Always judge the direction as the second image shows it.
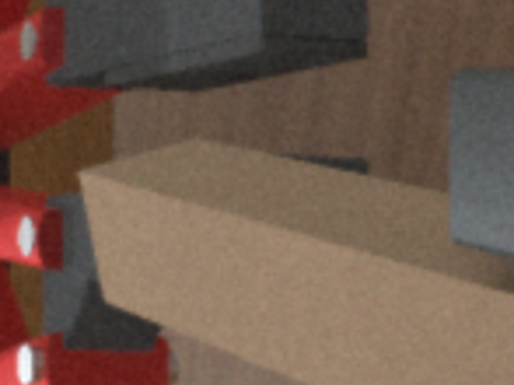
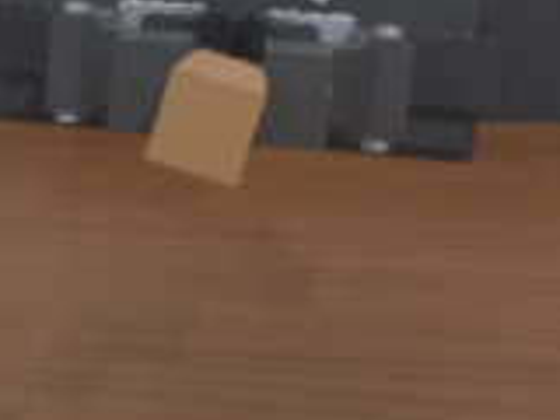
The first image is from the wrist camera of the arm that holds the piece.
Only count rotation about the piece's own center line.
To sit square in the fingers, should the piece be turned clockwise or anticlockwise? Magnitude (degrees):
Anticlockwise, 12°

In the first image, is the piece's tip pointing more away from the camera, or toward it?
Away

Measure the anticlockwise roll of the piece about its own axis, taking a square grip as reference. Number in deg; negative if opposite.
-12
